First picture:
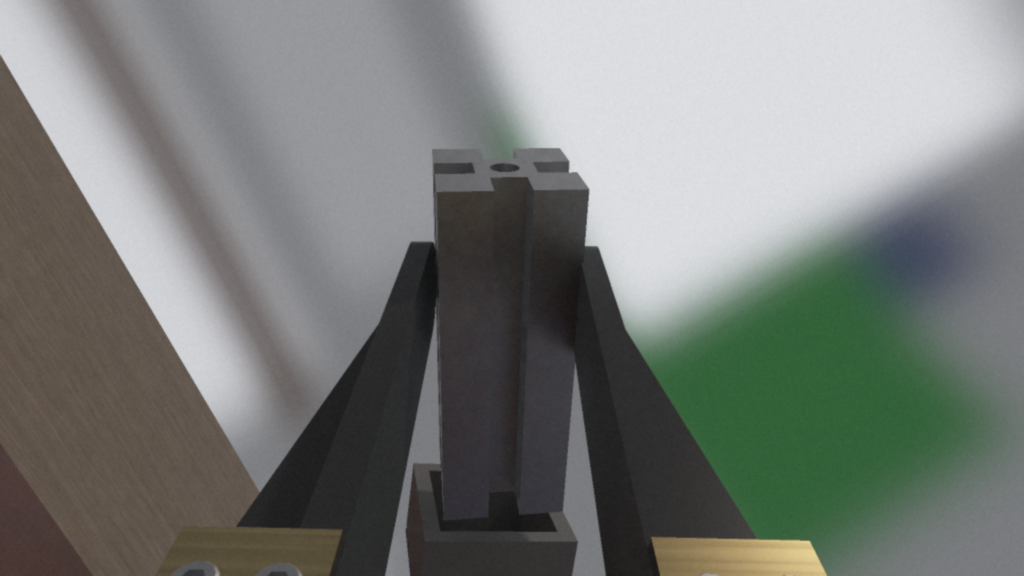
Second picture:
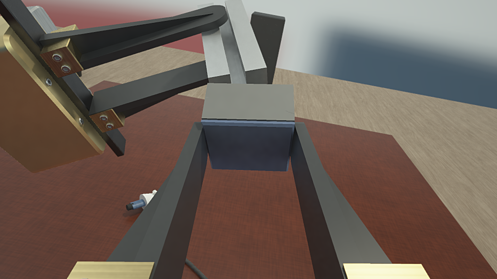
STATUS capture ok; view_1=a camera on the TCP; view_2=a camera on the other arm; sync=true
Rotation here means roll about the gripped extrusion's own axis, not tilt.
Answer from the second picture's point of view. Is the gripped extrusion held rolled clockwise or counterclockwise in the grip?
Clockwise

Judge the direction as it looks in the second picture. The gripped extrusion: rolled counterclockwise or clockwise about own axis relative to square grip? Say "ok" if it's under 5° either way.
Clockwise

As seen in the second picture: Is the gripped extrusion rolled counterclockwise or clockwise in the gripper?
Clockwise

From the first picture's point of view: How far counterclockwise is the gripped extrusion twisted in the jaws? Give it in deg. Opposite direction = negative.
8
